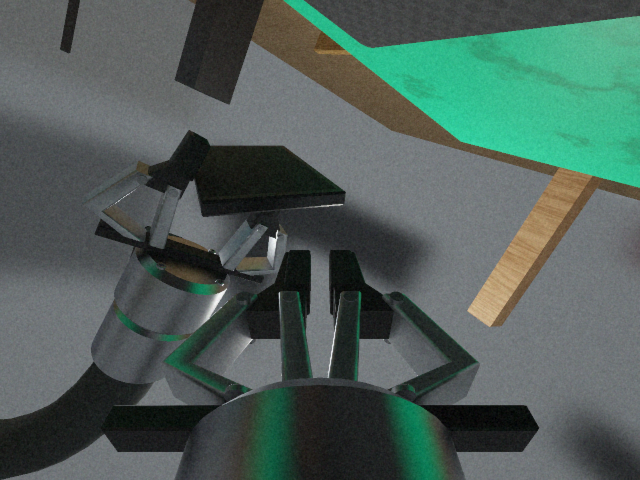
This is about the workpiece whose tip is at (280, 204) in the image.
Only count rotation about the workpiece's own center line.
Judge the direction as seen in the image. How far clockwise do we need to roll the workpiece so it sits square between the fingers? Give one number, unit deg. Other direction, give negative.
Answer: 31

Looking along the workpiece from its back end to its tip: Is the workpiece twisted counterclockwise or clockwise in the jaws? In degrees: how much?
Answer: 31° clockwise

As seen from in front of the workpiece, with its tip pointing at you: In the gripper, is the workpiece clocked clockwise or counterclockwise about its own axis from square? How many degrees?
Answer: 31° counterclockwise

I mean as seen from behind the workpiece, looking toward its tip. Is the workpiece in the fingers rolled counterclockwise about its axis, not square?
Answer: no
